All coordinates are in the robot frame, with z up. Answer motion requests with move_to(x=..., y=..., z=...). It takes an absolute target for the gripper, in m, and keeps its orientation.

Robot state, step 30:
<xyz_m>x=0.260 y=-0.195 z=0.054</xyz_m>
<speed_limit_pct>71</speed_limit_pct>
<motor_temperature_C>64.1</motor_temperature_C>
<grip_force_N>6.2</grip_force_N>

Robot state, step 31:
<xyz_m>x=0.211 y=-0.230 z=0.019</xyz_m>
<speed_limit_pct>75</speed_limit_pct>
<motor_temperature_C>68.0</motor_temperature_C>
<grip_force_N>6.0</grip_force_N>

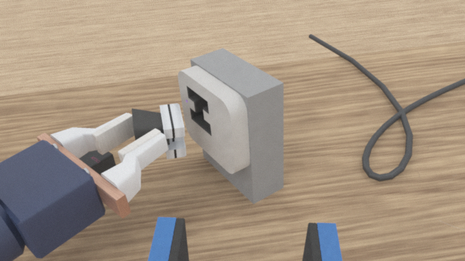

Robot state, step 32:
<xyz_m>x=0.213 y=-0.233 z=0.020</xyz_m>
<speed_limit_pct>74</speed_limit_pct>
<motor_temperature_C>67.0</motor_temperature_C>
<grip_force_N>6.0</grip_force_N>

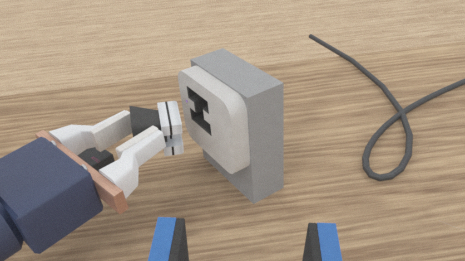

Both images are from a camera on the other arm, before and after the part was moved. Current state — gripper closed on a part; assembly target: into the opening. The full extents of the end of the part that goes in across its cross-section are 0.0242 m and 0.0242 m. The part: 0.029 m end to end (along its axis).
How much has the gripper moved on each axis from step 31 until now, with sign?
x=0.002 y=-0.003 z=0.001

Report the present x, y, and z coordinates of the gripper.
x=0.213 y=-0.233 z=0.020

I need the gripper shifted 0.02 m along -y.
move_to(x=0.213, y=-0.253, z=0.020)

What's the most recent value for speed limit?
74%
